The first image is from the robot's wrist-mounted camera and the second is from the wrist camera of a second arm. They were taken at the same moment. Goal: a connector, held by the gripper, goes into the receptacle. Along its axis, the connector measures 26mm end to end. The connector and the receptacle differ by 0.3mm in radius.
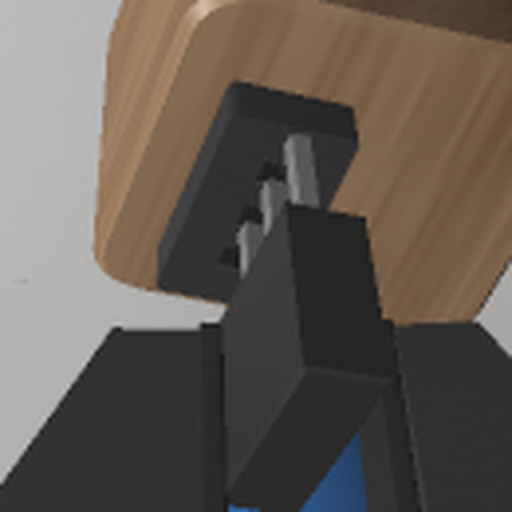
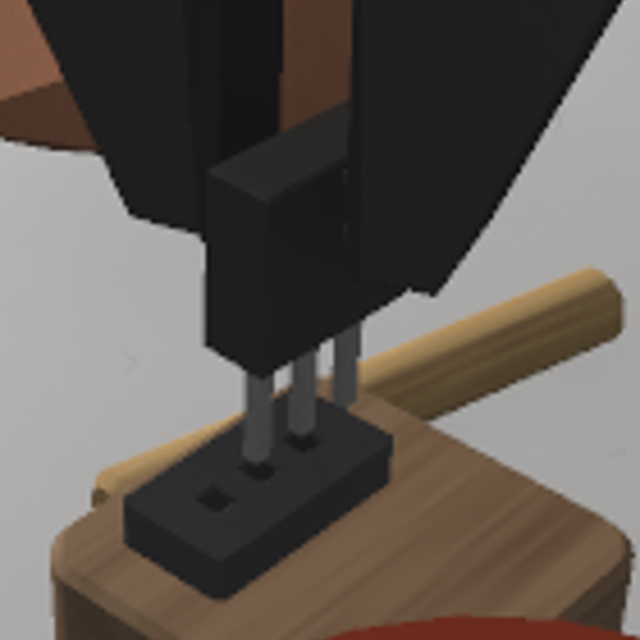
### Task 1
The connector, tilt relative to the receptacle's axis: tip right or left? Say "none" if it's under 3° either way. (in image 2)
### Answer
none

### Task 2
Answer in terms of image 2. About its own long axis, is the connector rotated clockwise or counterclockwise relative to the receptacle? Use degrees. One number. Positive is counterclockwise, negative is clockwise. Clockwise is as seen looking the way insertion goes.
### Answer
-2

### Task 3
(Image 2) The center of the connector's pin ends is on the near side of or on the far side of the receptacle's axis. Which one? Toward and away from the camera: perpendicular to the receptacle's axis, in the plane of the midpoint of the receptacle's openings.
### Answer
far side

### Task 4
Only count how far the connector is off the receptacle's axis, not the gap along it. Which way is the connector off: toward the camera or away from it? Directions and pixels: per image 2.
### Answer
Away from the camera, 3.8 mm.

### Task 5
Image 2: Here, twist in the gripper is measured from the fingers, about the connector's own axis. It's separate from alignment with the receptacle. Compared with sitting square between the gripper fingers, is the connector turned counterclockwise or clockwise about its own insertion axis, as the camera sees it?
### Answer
Clockwise

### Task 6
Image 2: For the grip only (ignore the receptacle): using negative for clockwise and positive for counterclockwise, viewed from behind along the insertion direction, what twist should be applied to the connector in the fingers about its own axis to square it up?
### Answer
19°
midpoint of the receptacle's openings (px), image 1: [254, 219]
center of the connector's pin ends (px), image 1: [273, 187]
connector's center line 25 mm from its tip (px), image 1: [299, 434]
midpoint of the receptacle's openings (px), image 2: [261, 468]
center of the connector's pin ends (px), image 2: [300, 428]
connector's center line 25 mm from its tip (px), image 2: [314, 157]
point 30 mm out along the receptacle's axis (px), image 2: [267, 132]
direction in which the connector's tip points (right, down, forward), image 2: [-0.01, 0.78, 0.63]
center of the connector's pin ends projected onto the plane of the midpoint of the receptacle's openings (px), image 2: [300, 439]
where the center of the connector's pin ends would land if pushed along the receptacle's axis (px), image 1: [272, 177]

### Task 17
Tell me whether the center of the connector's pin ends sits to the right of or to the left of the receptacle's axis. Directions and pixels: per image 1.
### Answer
right

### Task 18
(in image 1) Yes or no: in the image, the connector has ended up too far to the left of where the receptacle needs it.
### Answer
No
